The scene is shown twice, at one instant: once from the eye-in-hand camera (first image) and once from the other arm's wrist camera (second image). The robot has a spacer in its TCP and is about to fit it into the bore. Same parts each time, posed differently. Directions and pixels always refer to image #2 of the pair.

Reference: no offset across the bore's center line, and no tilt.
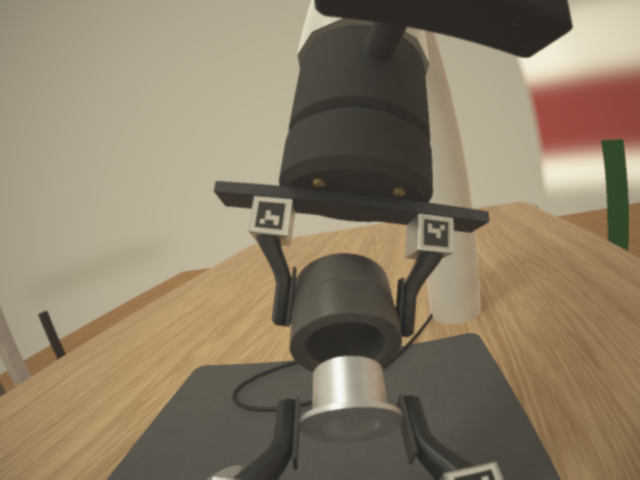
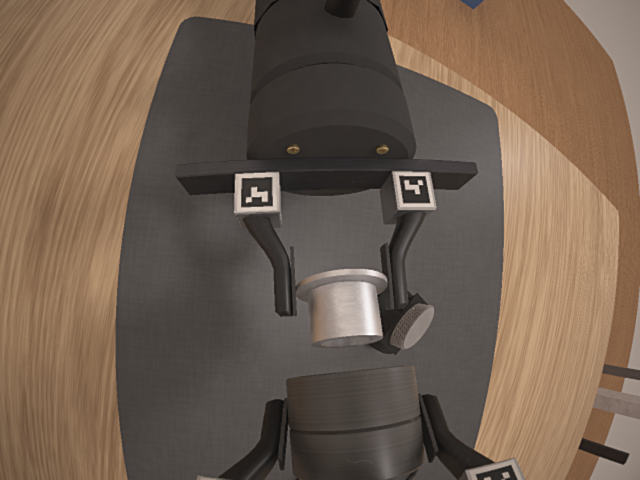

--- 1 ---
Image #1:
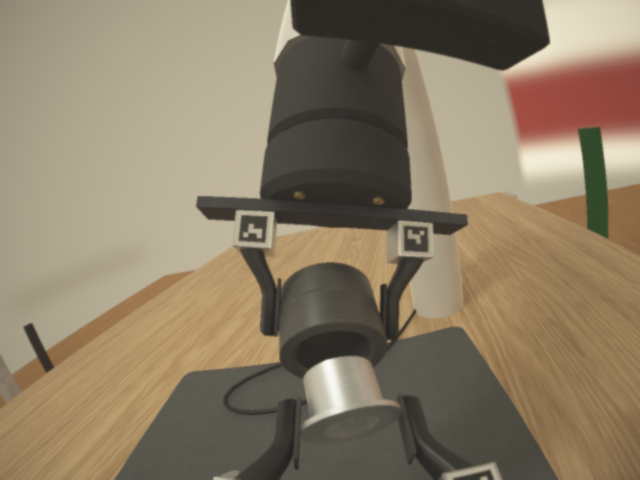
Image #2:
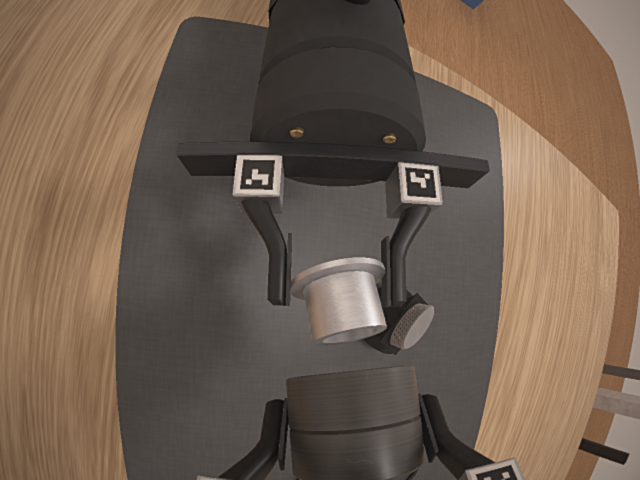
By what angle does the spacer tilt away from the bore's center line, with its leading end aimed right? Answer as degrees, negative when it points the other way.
6

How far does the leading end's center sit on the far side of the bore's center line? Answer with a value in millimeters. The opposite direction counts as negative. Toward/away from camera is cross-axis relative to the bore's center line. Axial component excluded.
-6.3

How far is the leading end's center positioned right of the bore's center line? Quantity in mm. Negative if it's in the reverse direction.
1.2
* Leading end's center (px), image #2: (349, 336)
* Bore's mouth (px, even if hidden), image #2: (350, 374)
